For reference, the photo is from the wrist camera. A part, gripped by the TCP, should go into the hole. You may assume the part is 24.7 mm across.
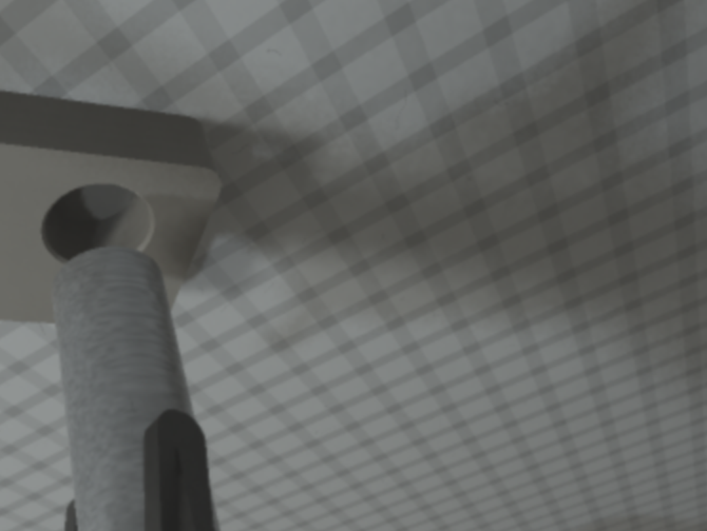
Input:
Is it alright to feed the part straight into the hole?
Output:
Yes. It's lined up and straight, so guide it straight in.
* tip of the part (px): (107, 288)
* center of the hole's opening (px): (98, 229)
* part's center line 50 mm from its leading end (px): (141, 487)
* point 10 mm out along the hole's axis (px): (103, 259)
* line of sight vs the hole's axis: 42.7°
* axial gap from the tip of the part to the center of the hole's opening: 19 mm
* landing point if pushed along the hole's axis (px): (97, 229)
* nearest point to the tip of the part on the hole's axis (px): (108, 288)
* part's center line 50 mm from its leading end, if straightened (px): (141, 487)
